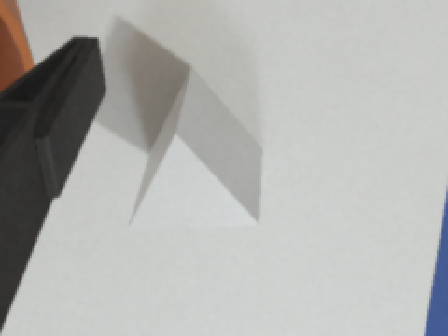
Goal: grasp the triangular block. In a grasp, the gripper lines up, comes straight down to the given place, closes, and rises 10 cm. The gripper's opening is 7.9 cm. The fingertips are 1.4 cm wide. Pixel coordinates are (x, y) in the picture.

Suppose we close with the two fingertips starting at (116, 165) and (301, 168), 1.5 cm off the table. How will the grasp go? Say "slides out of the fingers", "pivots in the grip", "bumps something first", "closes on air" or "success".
success
